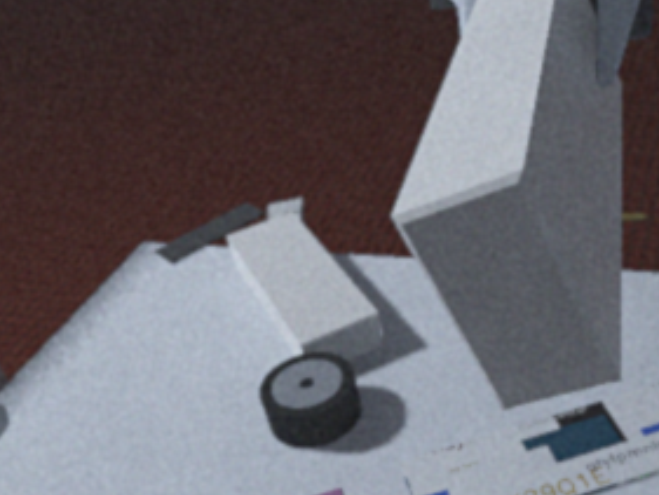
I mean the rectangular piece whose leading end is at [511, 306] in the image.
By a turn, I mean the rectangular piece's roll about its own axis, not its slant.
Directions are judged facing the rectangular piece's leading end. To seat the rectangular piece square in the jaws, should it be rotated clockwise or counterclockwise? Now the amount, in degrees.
clockwise, 19°
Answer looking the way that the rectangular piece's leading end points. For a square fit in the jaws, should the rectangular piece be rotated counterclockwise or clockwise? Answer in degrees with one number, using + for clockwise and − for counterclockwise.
-19
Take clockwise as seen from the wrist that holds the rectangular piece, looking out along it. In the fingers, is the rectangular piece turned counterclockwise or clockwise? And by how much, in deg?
clockwise, 19°
